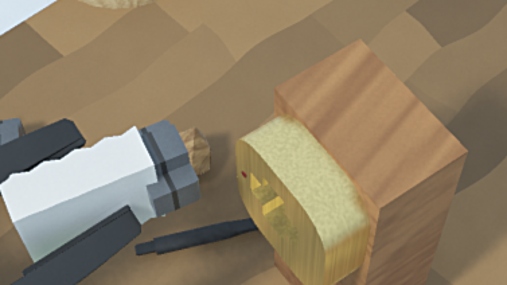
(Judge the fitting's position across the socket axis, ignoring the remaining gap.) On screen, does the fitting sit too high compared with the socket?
Yes

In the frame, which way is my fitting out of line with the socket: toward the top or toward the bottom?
top

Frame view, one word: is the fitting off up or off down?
up

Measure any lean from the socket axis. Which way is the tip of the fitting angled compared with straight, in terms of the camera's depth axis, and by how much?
Toward the camera, 4.9°

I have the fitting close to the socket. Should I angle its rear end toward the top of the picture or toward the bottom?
Bottom
